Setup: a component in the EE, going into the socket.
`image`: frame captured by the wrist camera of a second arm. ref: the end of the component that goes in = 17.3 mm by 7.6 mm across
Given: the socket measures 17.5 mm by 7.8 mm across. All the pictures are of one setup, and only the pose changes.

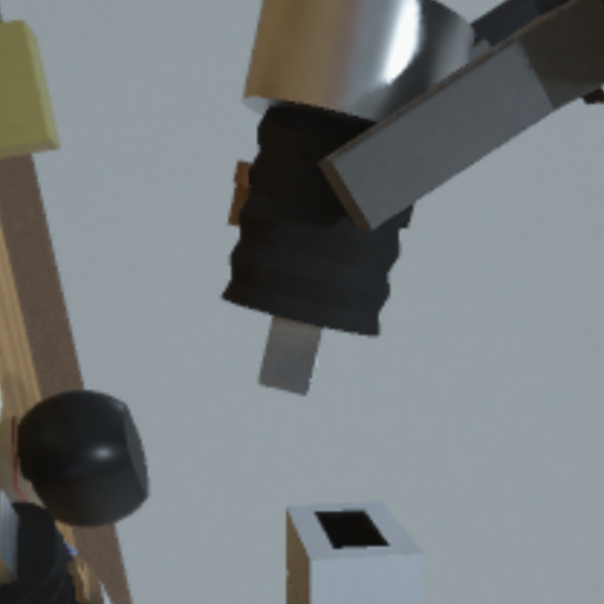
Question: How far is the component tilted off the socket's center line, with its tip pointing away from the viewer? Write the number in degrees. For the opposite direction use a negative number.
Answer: -2
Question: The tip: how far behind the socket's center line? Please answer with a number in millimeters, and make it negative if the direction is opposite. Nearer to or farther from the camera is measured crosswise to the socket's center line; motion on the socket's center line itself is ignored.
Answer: -1.2
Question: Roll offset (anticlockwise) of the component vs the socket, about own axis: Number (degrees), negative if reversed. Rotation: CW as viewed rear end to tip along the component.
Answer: -12
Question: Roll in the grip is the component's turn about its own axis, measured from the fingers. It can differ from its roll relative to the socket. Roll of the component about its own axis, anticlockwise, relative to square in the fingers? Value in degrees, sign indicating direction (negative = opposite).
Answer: -12

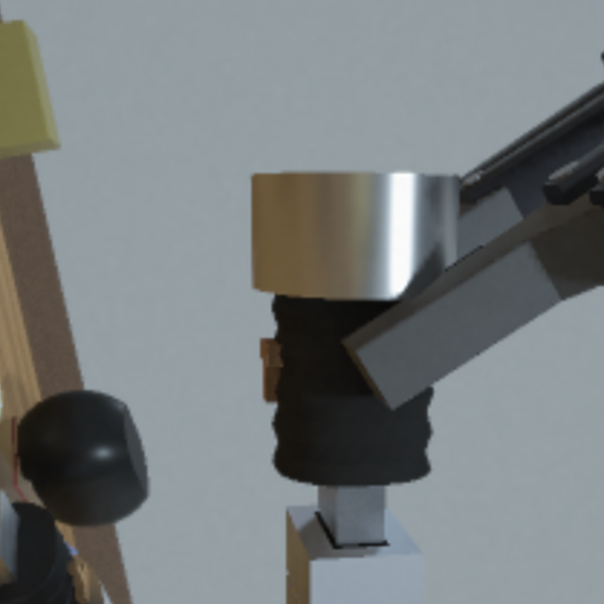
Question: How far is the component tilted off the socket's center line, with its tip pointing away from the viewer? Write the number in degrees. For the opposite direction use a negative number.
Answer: 0
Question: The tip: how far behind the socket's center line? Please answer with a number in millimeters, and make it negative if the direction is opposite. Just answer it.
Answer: 0.0
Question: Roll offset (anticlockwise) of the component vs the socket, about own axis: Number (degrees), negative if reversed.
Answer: 0
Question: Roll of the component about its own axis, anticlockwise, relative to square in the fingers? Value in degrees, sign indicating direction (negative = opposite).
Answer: 0

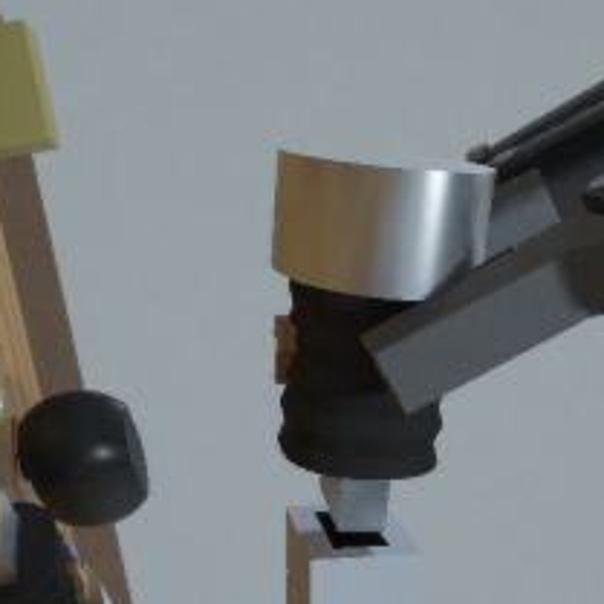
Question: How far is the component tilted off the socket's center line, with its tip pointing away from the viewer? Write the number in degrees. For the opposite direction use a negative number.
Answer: 6
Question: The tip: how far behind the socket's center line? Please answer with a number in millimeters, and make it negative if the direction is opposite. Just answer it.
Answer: 0.0
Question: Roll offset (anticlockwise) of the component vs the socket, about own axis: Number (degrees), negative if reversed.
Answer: 0
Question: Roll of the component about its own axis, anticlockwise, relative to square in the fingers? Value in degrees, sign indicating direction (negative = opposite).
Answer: 0

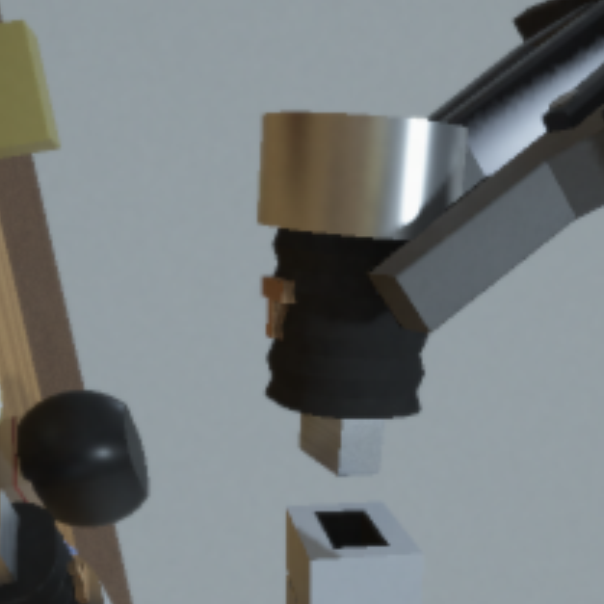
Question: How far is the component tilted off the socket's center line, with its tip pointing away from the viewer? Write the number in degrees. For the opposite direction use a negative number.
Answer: 1
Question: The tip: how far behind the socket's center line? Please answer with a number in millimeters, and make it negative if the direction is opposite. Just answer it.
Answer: 10.0
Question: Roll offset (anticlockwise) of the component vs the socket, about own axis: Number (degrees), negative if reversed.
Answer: 14
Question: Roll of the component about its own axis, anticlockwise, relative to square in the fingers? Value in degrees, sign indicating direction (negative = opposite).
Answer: 3

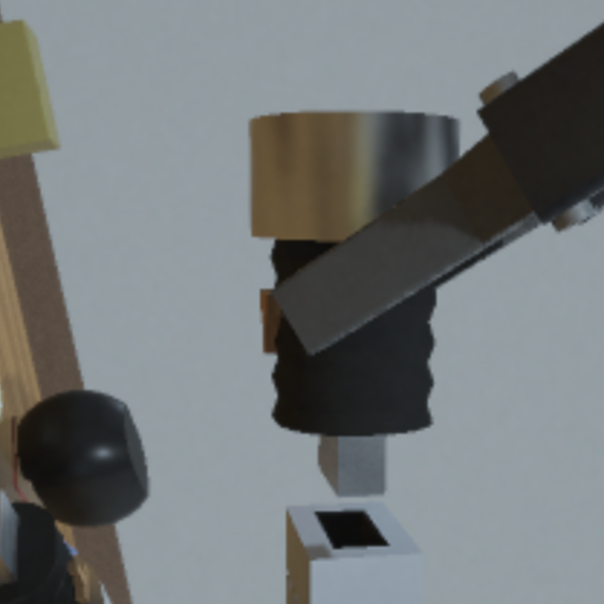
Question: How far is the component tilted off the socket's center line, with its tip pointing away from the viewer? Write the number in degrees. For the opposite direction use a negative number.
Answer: 0
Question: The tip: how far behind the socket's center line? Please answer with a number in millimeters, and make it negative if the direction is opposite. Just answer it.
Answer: 0.1
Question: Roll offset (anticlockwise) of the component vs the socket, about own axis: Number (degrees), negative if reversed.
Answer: 0
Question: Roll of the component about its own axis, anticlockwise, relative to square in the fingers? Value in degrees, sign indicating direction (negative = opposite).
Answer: 27

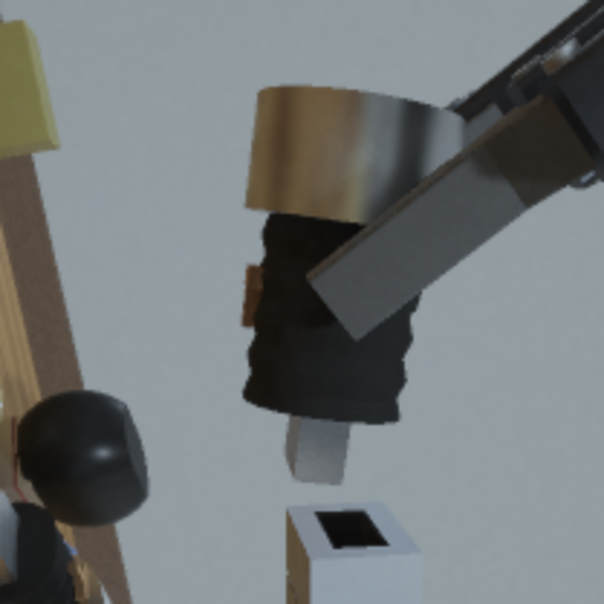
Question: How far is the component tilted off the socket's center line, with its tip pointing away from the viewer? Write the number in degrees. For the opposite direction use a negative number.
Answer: -2
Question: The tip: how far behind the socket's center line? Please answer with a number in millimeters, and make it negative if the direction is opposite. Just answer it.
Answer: -1.1
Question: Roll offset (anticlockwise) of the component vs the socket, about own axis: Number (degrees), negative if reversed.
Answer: -3
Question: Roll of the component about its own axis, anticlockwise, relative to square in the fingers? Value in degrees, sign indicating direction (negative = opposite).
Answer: 4

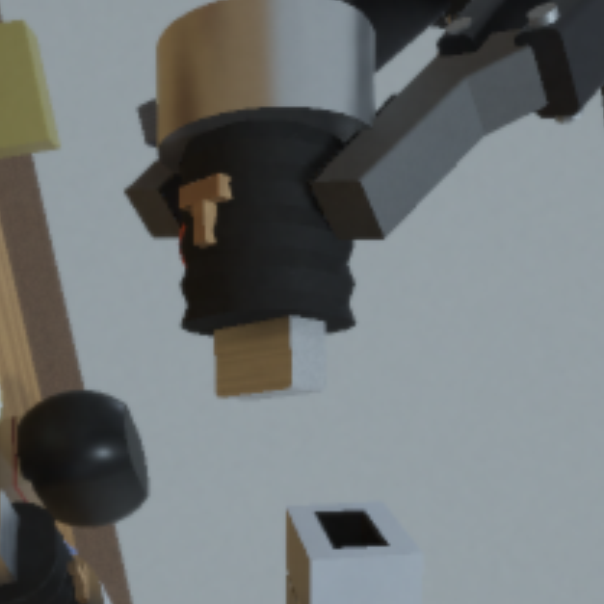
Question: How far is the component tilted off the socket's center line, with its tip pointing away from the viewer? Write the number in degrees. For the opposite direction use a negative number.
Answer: -17
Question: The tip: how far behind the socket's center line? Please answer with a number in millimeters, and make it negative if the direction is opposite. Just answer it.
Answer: -1.4
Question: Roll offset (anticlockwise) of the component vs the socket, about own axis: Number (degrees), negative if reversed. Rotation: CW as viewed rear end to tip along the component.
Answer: 37
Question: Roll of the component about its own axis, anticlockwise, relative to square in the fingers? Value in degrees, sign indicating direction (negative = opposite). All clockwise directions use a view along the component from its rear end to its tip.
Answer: -1

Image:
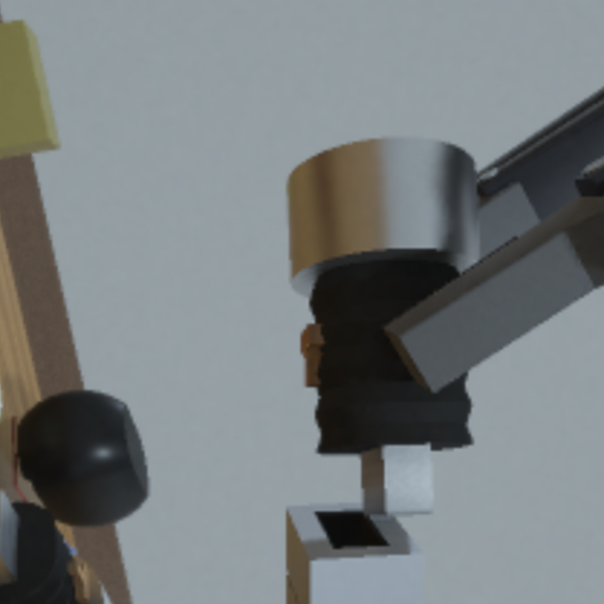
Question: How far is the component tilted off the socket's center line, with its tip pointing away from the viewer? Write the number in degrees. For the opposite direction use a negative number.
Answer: -18
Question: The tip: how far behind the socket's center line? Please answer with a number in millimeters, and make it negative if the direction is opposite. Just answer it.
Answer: -1.0
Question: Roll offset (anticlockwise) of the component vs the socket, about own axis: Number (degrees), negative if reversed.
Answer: 0
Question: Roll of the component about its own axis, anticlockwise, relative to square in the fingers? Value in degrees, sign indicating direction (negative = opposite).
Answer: 0
